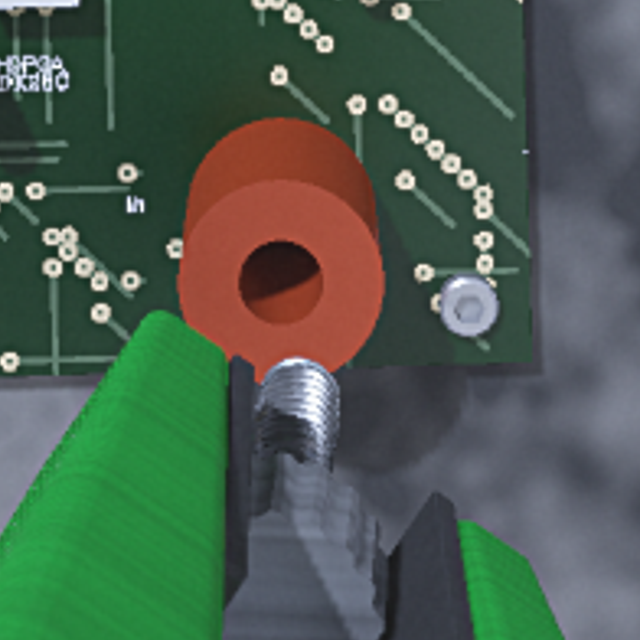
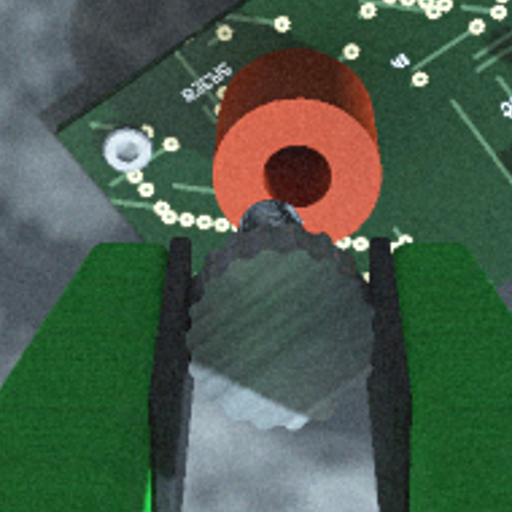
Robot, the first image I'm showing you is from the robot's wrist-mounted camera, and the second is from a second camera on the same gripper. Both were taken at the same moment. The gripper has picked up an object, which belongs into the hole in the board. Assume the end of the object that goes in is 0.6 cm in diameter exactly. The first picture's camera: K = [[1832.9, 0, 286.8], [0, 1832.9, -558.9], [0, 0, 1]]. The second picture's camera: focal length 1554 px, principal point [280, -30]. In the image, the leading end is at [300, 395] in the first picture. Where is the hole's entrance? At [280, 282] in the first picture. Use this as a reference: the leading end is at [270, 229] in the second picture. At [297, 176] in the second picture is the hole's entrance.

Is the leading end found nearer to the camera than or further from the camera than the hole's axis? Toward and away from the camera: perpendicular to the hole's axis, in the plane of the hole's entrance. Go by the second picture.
Nearer
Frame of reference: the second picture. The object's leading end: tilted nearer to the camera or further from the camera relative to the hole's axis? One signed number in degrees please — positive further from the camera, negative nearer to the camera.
7
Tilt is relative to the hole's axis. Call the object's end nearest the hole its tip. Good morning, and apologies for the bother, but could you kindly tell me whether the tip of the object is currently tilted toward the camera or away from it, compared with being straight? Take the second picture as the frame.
Away
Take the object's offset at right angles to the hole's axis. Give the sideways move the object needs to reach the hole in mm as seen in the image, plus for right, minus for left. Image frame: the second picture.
+2 mm
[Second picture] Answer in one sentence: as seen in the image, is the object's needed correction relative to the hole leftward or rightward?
Its needed correction is rightward.
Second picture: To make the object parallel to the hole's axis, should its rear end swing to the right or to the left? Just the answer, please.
Left
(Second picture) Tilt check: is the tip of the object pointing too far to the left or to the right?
left
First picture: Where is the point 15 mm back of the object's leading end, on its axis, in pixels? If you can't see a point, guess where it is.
[277, 534]
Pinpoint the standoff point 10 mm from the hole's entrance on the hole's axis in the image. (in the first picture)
[280, 345]
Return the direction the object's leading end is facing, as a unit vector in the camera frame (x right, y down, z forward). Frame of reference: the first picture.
[0.10, -0.08, 0.99]
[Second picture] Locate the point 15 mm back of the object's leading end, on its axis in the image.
[277, 297]
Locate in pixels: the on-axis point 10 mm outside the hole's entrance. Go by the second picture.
[298, 225]
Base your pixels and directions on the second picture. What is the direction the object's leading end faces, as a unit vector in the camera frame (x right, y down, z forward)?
[-0.04, -0.19, 0.98]
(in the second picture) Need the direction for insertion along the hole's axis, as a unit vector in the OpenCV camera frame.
[0.00, -0.31, 0.95]
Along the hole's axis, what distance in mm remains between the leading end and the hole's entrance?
13 mm
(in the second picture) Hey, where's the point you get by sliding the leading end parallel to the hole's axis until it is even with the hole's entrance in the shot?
[271, 166]
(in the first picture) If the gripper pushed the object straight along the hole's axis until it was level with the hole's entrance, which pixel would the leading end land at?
[299, 311]
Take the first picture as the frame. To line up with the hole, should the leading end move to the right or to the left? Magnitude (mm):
1 mm left
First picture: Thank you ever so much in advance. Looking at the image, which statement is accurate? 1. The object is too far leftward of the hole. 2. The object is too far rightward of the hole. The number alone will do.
2
